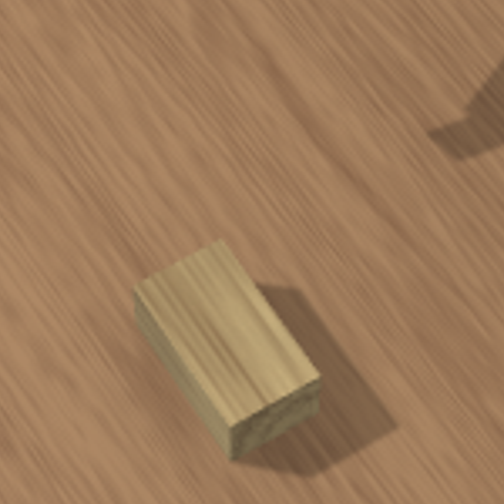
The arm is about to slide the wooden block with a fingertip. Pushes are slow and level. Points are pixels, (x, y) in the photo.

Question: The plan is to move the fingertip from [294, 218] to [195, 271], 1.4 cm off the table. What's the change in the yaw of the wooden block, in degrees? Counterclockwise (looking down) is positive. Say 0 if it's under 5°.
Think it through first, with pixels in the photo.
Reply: In the photo, it goes mostly left.
The center of mass is at [225, 349]. Projected to the push's height, it's at [225, 344].
The push's line passes above the center of mass.
Pushing left, above the center of mass, turns it counterclockwise.
Answer: 28
